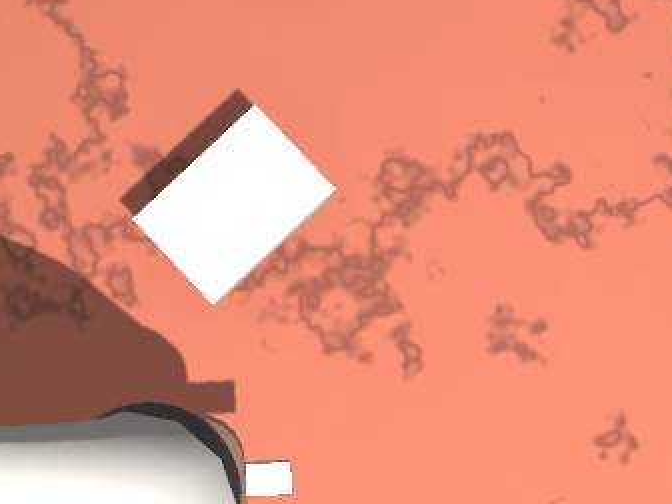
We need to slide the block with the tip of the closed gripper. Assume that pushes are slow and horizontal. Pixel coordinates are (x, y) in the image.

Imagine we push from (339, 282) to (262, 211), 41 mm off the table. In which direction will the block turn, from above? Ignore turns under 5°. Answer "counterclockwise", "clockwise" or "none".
counterclockwise
